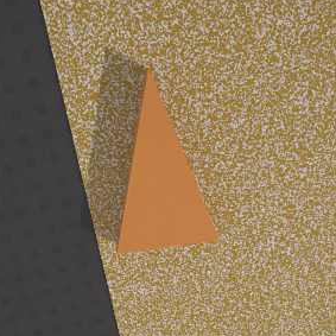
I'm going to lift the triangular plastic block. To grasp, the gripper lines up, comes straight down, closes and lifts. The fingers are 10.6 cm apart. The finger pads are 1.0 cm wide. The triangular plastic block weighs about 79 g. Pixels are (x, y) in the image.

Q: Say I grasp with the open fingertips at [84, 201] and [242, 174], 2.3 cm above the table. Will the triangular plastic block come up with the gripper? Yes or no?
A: No
